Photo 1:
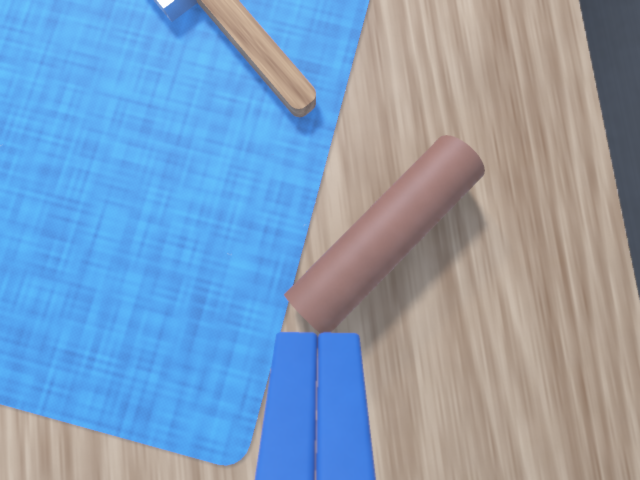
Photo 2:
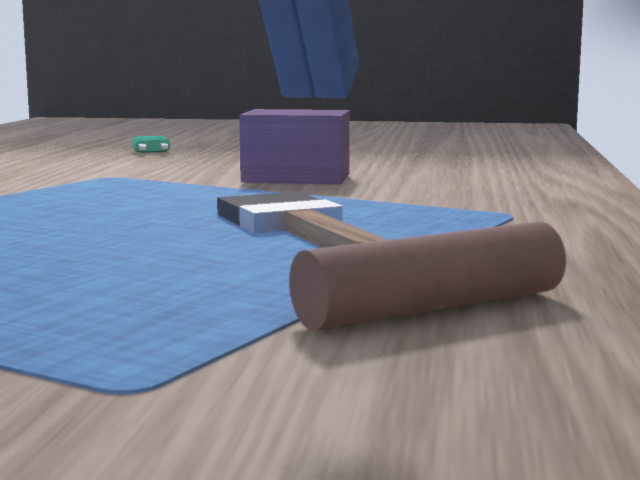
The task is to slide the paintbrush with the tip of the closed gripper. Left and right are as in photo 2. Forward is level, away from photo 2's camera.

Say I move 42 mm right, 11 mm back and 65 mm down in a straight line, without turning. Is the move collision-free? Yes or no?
Yes
